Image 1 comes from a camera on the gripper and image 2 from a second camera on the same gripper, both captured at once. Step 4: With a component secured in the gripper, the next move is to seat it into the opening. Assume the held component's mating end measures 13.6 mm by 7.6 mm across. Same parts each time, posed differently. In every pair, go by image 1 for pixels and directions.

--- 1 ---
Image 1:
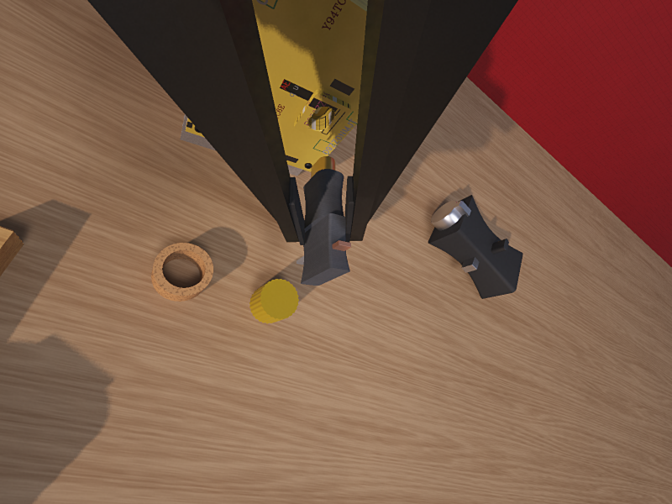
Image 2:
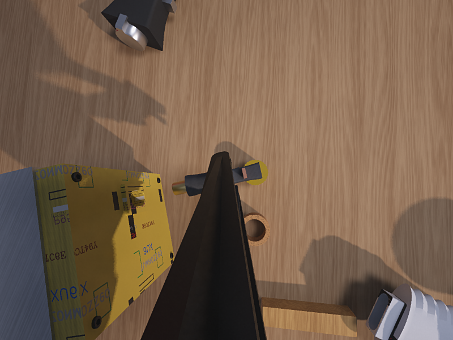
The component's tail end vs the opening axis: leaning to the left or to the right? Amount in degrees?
0°
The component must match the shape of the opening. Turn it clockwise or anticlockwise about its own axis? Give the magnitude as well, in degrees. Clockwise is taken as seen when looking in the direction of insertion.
0°
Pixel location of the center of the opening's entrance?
(321, 119)
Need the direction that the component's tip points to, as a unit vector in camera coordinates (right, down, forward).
[-0.02, -0.94, 0.34]

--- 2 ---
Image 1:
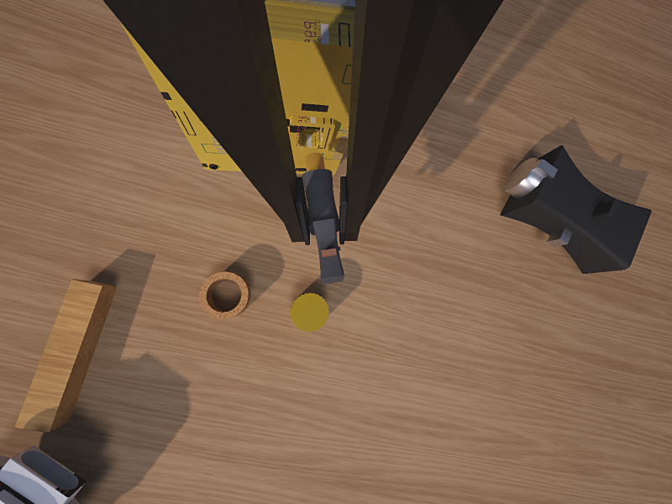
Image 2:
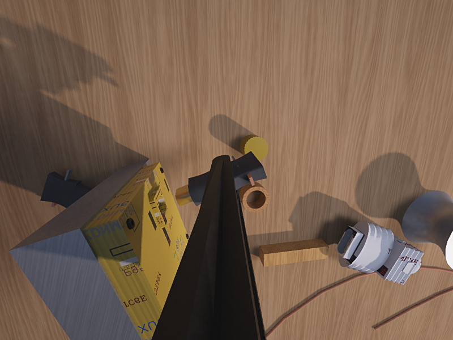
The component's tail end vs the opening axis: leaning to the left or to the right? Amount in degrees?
Right, 7°
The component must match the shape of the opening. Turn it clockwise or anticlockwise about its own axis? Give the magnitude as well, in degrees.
Clockwise, 9°
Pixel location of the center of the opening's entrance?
(310, 138)
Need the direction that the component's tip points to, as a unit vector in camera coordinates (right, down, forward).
[-0.15, -0.97, 0.18]
